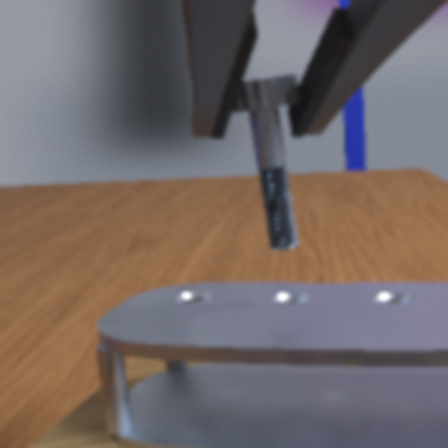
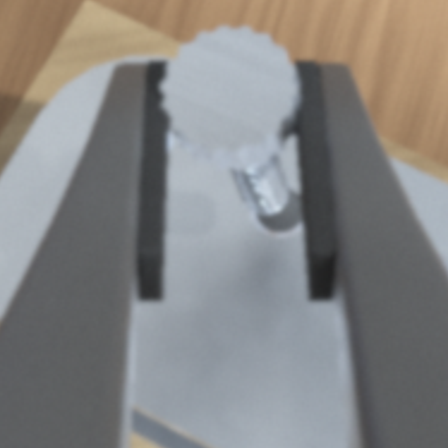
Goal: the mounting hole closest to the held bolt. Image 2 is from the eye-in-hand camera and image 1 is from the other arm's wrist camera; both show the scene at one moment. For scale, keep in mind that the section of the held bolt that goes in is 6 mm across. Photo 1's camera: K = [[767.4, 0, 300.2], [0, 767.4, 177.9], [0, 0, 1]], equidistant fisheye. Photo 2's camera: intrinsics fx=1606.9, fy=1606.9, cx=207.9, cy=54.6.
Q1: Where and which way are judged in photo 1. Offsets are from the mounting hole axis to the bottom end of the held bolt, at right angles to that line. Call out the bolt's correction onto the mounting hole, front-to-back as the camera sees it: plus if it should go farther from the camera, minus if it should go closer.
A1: +2.5 mm
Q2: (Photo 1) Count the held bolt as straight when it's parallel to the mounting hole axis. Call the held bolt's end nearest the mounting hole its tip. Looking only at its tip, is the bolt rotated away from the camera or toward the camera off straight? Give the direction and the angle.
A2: Away from the camera, 3°
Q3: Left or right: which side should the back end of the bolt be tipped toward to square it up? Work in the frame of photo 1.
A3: Right
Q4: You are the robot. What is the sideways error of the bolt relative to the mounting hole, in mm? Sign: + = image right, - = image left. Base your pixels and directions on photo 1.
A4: -1.2 mm
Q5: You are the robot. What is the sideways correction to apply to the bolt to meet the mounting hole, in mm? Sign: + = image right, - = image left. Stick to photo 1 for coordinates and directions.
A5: +1.2 mm
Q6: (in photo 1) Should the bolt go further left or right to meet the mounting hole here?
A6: right
